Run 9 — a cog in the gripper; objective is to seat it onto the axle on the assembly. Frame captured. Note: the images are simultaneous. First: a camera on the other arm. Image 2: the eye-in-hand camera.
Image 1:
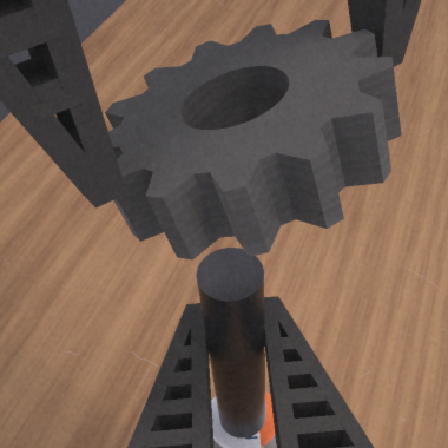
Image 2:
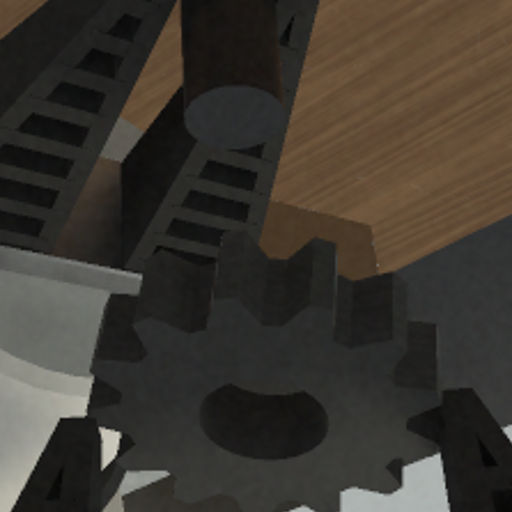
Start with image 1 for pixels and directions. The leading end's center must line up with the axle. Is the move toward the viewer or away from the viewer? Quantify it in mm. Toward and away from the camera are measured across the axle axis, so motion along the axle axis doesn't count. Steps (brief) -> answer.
Image 1: leading end at (254, 158), axle at (230, 273)
Image 2: leading end at (270, 355), axle at (234, 118)
Let g be the gap along the axis, d the offset away from image 1's camera, and s the offset to the right in image 1
s ≈ 4.7 mm
In image 1 it looks 15.1 mm out along the axis: 0.61 g + 0.79 d - 0.03 s = 15.1
In image 2 it looks 26.2 mm out along the axis: 0.79 g - 0.53 d + 0.32 s = 26.2
Solving: g = 29.1 mm, d = -3.2 mm
So: 3.2 mm away

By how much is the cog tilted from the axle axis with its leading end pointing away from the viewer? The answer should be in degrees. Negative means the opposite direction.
-8

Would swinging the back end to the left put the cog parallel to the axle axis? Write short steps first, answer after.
Leading end at (254, 158)
10 mm back along its center line: (232, 91)
If it were straight, that would be at (252, 94)
The difference has a component of 19.9 px to the left
At about 8.22 px/mm, that's 19.9 / 8.22 = 2.4 mm
Its back end leans asin(2.4 / 10) = 14° that way, so its leading end points to the right
So: No
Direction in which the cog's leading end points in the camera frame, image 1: [0.29, 0.67, 0.68]
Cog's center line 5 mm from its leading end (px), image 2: (266, 390)
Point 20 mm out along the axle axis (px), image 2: (243, 262)
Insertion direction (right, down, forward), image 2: [-0.08, -0.90, 0.43]
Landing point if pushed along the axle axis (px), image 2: (255, 144)
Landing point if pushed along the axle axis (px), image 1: (257, 286)

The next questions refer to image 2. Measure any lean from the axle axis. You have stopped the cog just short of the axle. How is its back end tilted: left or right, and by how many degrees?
Left, 8°

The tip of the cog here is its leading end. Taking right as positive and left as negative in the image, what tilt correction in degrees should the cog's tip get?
-8°
